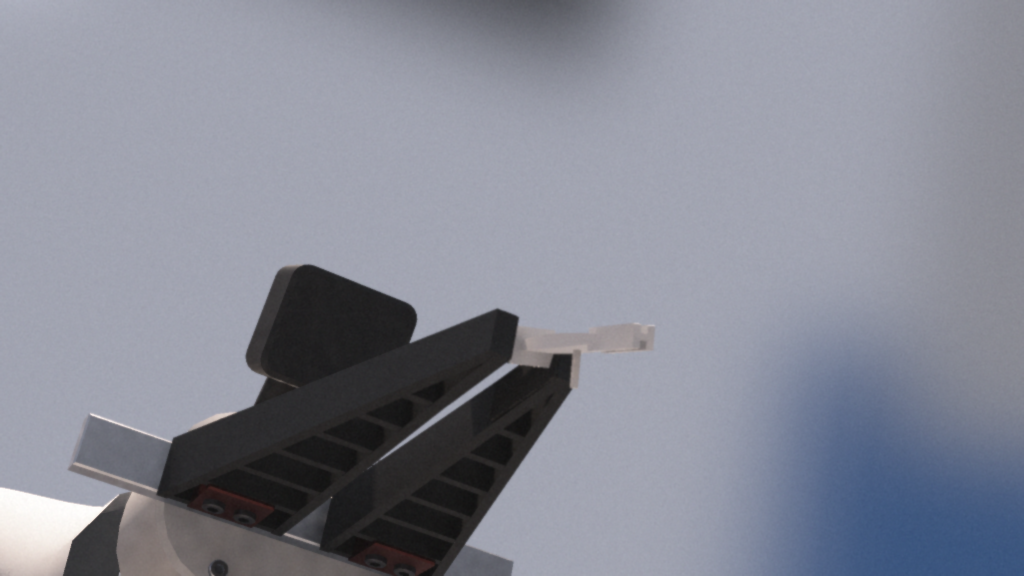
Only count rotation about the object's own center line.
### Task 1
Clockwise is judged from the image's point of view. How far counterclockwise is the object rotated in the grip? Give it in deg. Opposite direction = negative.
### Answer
14

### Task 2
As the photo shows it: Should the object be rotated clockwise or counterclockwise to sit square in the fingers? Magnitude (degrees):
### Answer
14° clockwise

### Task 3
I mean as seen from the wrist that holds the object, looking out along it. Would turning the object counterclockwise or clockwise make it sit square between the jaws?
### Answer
Counterclockwise

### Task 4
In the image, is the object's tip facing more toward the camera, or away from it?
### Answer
Toward

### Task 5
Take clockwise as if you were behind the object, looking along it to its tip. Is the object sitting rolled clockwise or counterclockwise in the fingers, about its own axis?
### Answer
Clockwise
